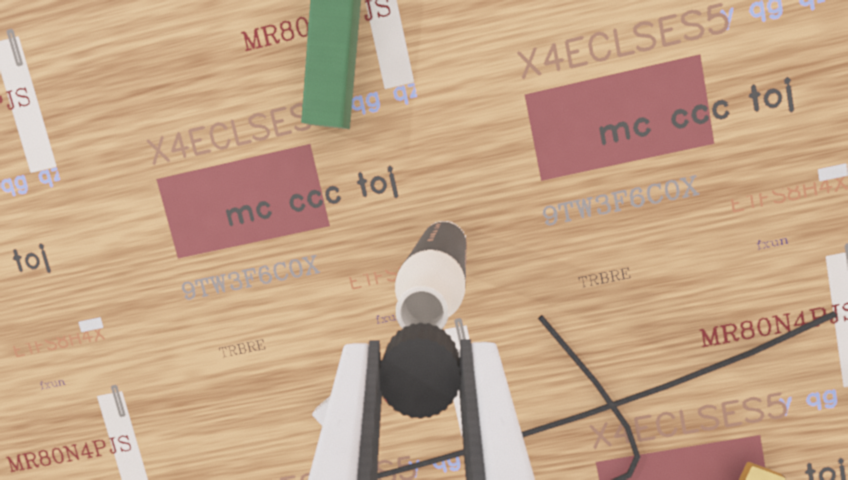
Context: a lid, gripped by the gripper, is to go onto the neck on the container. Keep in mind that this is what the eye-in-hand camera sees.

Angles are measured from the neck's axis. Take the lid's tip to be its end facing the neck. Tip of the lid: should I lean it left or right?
Right.
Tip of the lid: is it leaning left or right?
Left.
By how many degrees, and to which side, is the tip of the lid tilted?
2° to the left
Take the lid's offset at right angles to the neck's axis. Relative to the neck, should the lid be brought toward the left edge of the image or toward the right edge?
It should be brought toward the left edge.
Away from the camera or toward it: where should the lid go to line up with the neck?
Toward it
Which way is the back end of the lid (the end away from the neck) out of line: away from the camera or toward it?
Toward it
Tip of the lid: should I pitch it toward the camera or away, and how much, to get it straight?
Toward, 2°
